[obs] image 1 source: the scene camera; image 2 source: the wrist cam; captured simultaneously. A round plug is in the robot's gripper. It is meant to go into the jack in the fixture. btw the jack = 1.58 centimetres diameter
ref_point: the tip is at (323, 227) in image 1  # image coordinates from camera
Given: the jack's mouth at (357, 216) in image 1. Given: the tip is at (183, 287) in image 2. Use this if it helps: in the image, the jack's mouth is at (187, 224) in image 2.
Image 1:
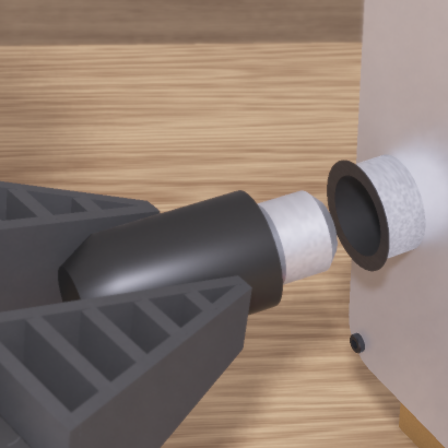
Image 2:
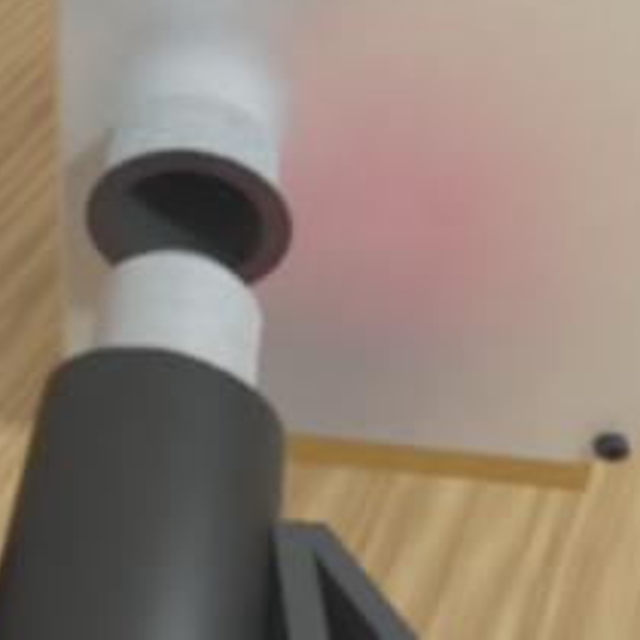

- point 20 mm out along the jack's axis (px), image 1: (265, 247)
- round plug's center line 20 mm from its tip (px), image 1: (226, 258)
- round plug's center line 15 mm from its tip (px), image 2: (159, 436)
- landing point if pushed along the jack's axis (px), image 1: (357, 216)
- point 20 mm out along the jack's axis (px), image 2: (175, 407)
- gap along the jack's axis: 7.5 mm
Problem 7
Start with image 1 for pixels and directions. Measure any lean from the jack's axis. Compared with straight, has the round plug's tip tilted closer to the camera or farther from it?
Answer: Closer to the camera.
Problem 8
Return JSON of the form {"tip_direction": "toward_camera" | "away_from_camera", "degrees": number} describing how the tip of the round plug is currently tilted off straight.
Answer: {"tip_direction": "toward_camera", "degrees": 5}
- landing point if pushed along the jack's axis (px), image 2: (188, 225)
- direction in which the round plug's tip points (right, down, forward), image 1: [0.87, -0.32, 0.38]
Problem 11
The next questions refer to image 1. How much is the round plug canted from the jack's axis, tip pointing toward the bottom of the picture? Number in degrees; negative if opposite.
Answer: +1
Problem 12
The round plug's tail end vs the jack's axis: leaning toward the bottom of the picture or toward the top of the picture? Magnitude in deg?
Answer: up, 1 deg
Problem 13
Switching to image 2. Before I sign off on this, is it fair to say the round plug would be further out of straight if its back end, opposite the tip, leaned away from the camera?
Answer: Yes
